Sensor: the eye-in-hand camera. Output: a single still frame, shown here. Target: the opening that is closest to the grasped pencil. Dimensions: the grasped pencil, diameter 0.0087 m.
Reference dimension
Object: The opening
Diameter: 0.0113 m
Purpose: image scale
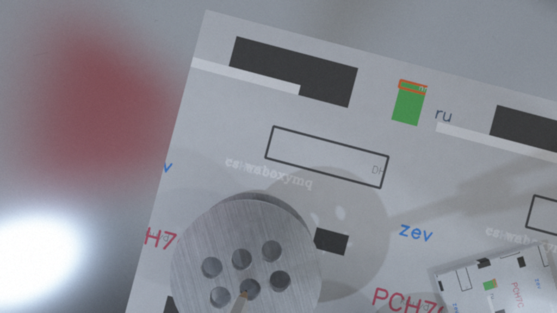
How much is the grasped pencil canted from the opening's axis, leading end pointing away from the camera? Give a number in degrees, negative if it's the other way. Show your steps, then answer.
Leading end at (246, 290)
20 mm back along its center line: (239, 306)
If it were straight, that would be at (242, 306)
The difference has a component of 0.1 px nearer to the camera
At about 2.05 px/mm, that's 0.1 / 2.05 = 0.0 mm
Its rear end leans asin(0.0 / 20) = 0° that way
Final answer: 0

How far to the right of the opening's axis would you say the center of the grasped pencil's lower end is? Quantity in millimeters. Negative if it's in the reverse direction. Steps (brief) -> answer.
Leading end at (246, 290), opening at (249, 289)
Gap along the axis ≈ 0.2 mm
Pushed straight in, it lands at (246, 290)
Its miss has a component of 3.2 px to the left
Scale that way ≈ 1.83 px/mm
Offset = 3.2 / 1.83 = 1.7 mm
Final answer: -1.7

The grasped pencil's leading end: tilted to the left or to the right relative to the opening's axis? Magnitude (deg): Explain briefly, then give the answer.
Leading end at (246, 290)
20 mm back along its center line: (239, 306)
If it were straight, that would be at (242, 306)
The difference has a component of 2.6 px to the left
At about 2.05 px/mm, that's 2.6 / 2.05 = 1.3 mm
Its rear end leans asin(1.3 / 20) = 4° that way, so its leading end points to the right
Final answer: 4 deg right

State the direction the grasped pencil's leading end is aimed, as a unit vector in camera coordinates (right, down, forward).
[0.07, 0.02, 1.00]

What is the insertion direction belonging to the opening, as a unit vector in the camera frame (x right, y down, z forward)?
[0.00, 0.00, 1.00]
